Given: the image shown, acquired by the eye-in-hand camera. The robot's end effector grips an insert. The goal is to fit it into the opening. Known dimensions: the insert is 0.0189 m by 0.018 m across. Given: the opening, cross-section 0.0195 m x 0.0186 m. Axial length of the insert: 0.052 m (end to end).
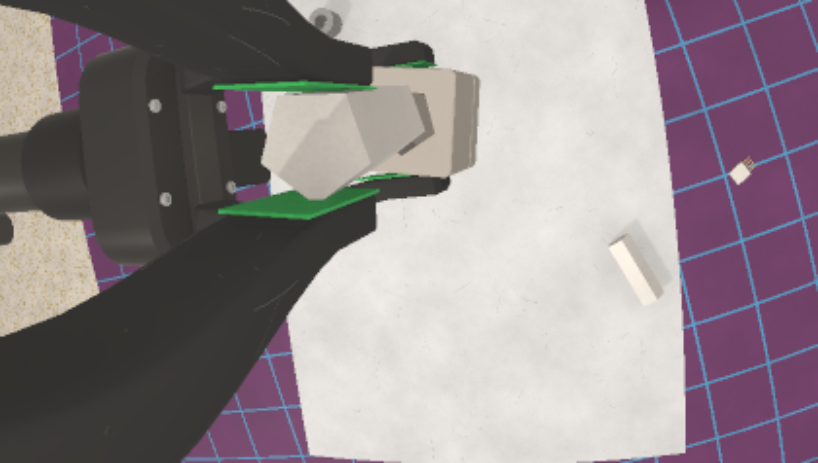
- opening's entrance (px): (403, 120)
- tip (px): (386, 118)
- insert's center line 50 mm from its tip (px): (317, 143)
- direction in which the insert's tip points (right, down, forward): [0.18, -0.05, 0.98]
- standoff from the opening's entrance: 29.2 mm
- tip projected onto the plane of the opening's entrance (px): (422, 117)
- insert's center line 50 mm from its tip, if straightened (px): (280, 122)
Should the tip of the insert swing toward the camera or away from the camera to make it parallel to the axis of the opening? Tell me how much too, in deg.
toward, 7°
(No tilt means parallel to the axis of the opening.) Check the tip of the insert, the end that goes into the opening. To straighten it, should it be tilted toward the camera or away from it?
Toward the camera
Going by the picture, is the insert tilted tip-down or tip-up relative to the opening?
tip-up
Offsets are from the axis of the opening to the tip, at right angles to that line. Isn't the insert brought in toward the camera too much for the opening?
Yes
